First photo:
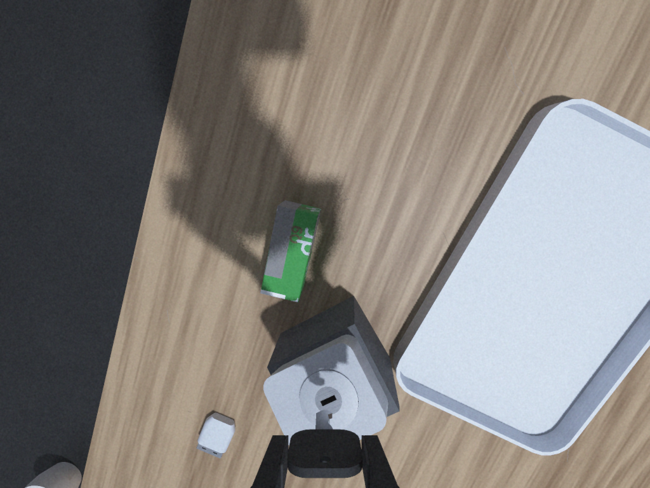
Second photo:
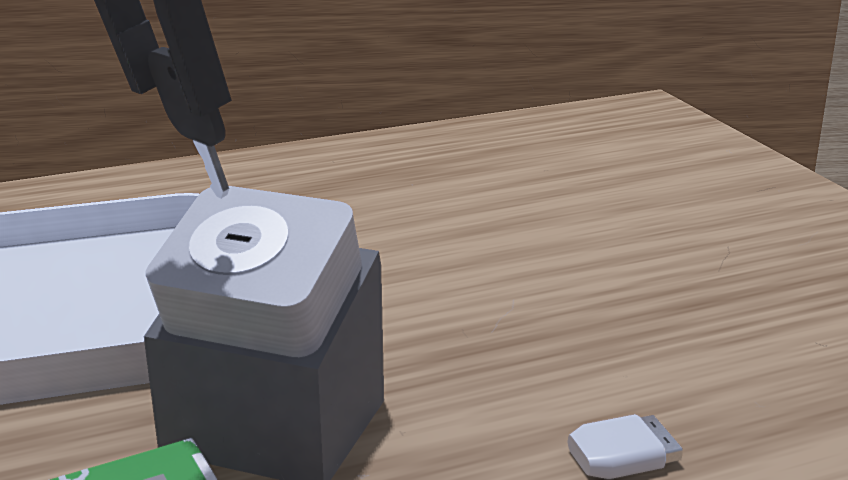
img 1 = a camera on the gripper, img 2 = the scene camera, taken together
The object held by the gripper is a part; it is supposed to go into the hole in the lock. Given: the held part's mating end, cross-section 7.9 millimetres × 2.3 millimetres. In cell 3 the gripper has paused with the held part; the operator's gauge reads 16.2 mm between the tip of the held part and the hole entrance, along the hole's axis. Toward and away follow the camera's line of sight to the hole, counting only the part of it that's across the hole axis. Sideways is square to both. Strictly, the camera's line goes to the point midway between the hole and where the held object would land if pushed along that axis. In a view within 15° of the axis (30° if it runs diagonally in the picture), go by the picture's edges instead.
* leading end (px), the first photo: (324, 412)
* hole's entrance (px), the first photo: (328, 400)
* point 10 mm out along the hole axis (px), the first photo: (324, 408)
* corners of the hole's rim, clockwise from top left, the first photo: (320, 401), (334, 394), (336, 399), (322, 406)
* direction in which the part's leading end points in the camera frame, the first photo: [0.00, 0.00, 1.00]
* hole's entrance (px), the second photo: (238, 238)
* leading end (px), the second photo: (222, 195)
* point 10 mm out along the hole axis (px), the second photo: (231, 212)
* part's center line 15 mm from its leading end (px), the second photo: (206, 151)
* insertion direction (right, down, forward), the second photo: [0.10, 0.74, 0.66]
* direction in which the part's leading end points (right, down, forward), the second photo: [0.22, 0.83, 0.51]
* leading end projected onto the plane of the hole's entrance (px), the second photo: (233, 236)
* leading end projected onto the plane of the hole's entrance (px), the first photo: (331, 399)
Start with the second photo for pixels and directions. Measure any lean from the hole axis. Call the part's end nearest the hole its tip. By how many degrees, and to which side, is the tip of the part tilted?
4° to the right
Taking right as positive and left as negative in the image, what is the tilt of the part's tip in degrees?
4°
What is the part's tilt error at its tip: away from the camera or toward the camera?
The tip is off by 11° toward the camera.
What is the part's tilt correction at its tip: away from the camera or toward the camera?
The tip needs 11° away from the camera.
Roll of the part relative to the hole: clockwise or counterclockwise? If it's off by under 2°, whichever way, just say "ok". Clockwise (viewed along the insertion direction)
clockwise
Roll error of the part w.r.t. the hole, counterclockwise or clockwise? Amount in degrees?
28° clockwise
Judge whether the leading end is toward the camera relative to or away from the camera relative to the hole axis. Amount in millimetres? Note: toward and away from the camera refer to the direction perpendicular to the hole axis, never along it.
1.2 mm away
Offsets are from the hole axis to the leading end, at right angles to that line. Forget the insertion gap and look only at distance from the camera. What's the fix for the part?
Move it toward the camera.
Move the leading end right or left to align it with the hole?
right
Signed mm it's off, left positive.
1.3 mm
